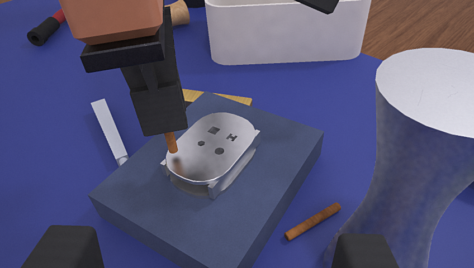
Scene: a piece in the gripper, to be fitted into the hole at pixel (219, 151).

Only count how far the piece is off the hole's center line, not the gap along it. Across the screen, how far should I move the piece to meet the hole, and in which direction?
25.4 mm to the right
